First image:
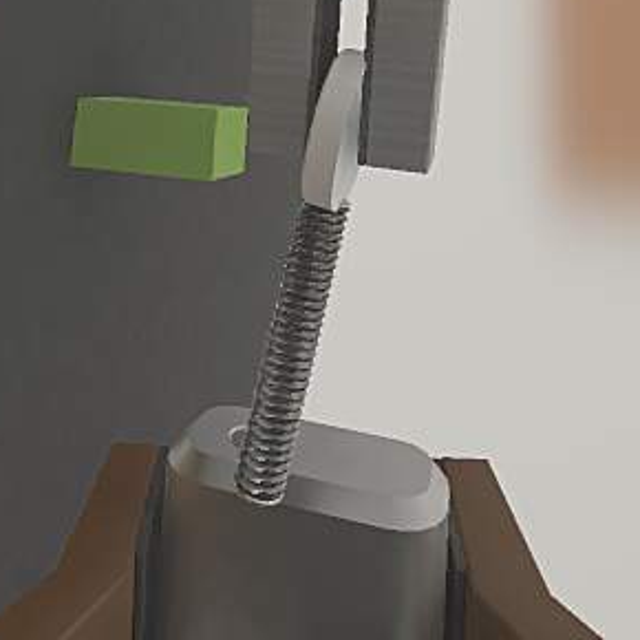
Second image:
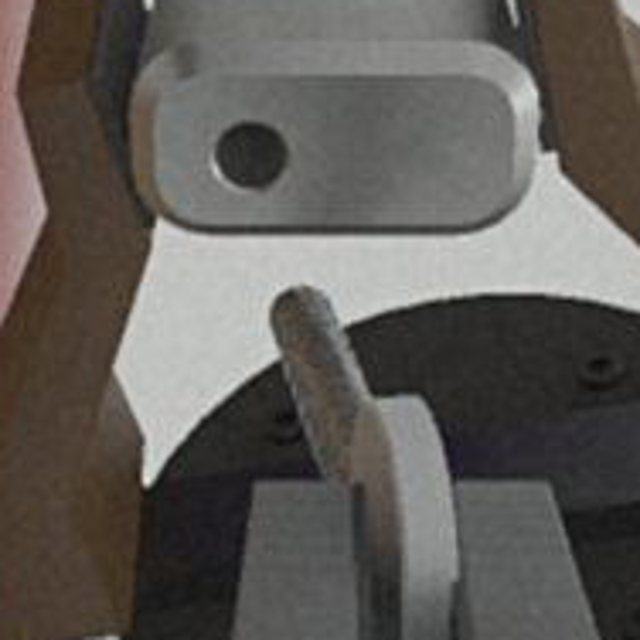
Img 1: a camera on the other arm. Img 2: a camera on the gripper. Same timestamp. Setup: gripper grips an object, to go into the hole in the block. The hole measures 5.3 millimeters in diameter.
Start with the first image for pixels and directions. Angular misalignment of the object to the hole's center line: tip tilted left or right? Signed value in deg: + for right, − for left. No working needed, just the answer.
-9.9
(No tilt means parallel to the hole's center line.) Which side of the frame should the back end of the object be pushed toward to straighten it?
Left
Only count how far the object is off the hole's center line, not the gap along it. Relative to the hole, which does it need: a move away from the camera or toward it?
away
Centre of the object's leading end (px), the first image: x=256, y=490
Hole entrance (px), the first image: x=254, y=437
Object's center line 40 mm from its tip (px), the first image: x=359, y=63
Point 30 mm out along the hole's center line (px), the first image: x=278, y=146
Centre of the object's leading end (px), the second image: x=299, y=312
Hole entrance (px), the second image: x=251, y=157
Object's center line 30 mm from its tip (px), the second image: x=385, y=536
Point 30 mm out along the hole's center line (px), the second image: x=238, y=368
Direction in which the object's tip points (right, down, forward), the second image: [-0.17, -0.48, 0.86]
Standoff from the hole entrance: 1.2 mm
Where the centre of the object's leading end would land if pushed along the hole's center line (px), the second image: x=299, y=305
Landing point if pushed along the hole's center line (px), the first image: x=255, y=505
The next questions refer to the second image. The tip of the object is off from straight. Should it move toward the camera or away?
toward
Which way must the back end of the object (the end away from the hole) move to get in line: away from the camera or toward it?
Away from the camera
